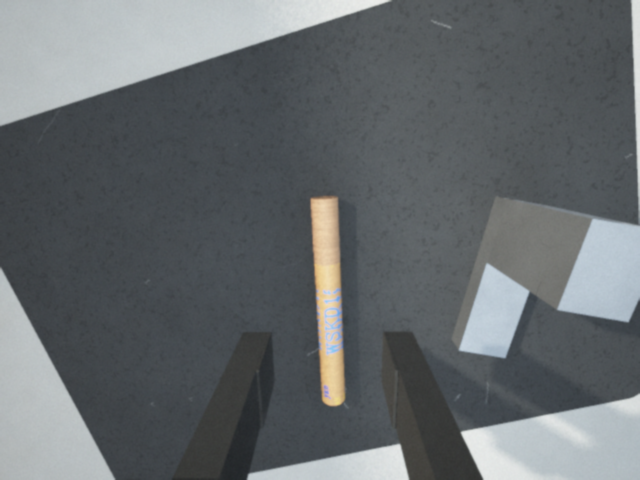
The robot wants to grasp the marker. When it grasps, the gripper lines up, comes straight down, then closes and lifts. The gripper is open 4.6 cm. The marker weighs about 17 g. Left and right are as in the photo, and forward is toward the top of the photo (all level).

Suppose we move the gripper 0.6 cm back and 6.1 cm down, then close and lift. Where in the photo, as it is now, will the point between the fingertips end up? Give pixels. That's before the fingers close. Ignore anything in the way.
[328, 305]

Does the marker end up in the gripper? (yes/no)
no

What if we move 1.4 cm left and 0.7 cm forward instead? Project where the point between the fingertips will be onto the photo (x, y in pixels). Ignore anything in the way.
[294, 341]

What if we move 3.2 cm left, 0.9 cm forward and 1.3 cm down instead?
[257, 321]

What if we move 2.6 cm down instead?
[327, 325]

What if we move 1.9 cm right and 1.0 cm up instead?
[376, 371]
